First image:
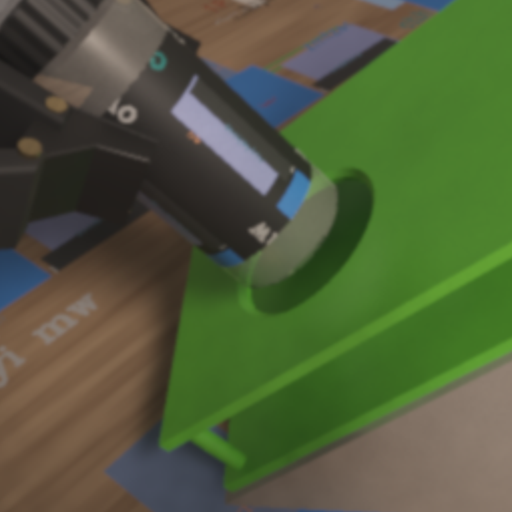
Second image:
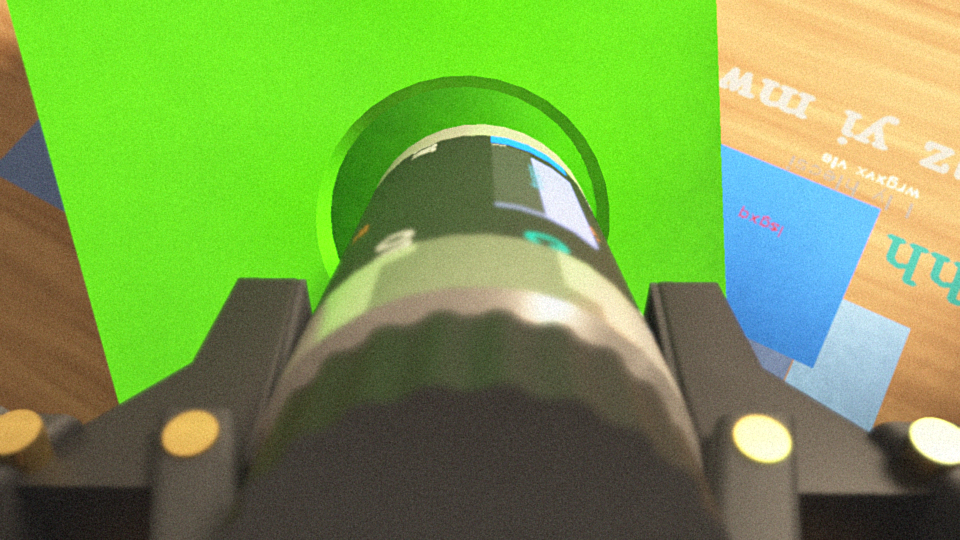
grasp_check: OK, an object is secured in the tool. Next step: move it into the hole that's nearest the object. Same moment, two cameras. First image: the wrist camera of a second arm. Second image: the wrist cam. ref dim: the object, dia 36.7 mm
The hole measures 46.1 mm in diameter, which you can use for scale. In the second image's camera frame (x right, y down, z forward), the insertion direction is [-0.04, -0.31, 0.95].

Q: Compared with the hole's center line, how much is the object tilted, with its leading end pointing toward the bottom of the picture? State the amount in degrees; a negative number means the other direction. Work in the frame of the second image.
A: -1
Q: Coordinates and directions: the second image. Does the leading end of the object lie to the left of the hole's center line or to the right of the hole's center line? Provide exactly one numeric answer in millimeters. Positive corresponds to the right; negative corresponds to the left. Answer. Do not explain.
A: 2.4
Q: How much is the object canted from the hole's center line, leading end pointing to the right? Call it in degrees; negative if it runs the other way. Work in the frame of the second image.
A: 2
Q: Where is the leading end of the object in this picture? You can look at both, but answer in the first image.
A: (290, 236)
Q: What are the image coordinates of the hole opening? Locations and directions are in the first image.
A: (302, 239)
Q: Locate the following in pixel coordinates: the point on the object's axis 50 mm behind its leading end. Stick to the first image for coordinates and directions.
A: (154, 116)
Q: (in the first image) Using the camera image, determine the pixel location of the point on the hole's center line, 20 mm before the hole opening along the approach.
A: (252, 195)
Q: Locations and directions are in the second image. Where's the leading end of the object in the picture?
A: (478, 233)
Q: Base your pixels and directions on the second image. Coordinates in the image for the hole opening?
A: (463, 225)
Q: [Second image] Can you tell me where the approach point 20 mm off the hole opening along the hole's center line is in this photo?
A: (466, 259)
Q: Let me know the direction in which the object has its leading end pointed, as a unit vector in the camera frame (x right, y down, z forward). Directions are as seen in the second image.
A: [0.00, -0.32, 0.95]
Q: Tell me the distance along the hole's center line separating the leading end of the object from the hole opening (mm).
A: 4.2 mm
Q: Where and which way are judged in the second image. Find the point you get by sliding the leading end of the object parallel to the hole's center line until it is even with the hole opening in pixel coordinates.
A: (477, 226)
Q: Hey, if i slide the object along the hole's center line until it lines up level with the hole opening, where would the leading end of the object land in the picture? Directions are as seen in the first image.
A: (301, 245)
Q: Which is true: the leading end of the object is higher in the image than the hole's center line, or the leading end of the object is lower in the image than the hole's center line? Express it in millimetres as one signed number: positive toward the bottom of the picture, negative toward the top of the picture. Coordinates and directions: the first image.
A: 1.6
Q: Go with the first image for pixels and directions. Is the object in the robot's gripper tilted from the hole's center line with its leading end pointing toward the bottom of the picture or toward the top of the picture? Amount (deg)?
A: 0°
